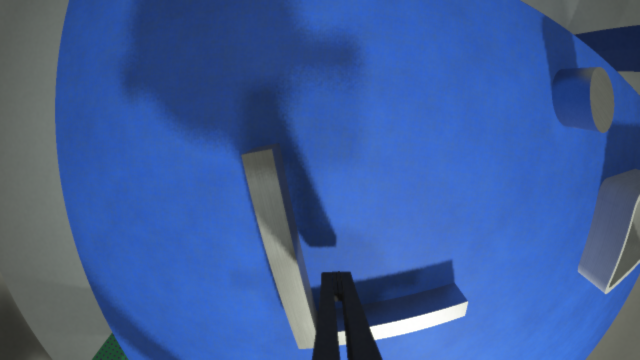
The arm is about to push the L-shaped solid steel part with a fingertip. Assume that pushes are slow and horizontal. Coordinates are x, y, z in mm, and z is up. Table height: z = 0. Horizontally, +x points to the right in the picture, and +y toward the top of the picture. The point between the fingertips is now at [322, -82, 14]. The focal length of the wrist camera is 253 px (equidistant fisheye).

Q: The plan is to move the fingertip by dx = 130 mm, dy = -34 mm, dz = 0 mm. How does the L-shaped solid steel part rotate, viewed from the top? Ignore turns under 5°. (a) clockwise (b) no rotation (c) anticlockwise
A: b

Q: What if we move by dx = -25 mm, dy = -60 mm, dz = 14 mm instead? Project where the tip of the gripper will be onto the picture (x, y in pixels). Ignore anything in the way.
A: [297, 353]

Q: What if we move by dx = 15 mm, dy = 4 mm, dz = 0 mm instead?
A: [362, 268]
